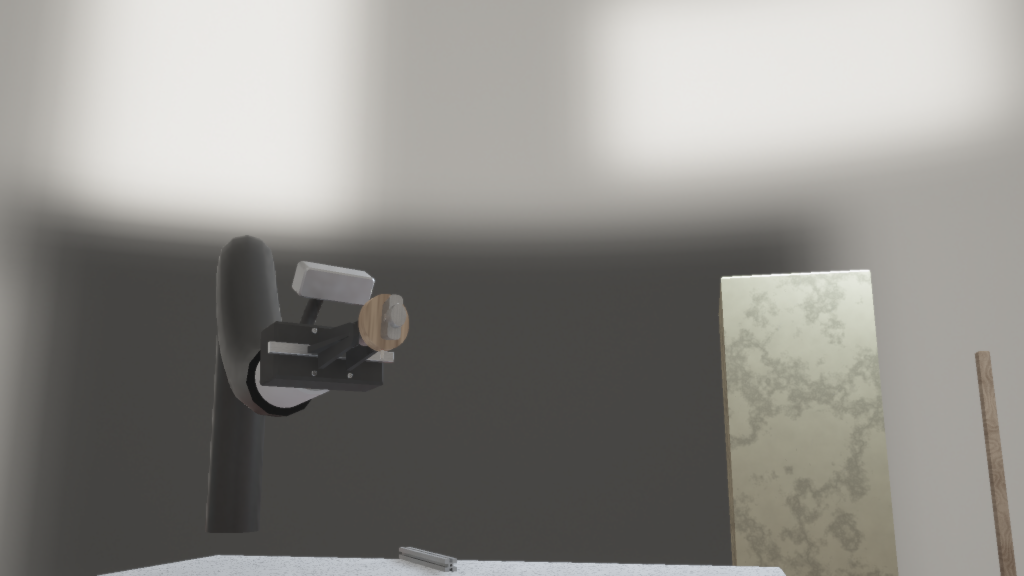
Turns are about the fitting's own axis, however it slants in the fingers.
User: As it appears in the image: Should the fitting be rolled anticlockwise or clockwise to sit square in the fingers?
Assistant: Anticlockwise
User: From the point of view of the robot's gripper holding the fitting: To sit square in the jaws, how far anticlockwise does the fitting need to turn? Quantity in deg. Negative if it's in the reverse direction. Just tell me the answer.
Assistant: -5
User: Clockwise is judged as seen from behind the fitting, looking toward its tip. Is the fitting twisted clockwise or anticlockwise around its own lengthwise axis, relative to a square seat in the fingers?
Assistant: Anticlockwise
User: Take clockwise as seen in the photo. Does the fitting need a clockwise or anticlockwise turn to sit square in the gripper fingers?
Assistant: Anticlockwise
